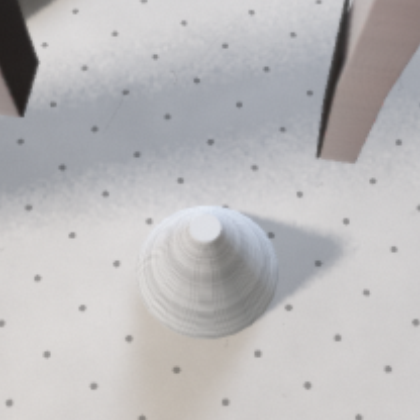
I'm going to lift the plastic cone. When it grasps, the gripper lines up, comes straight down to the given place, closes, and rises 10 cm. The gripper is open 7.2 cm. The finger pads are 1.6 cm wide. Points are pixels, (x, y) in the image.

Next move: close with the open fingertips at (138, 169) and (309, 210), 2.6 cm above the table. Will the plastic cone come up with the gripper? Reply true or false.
false
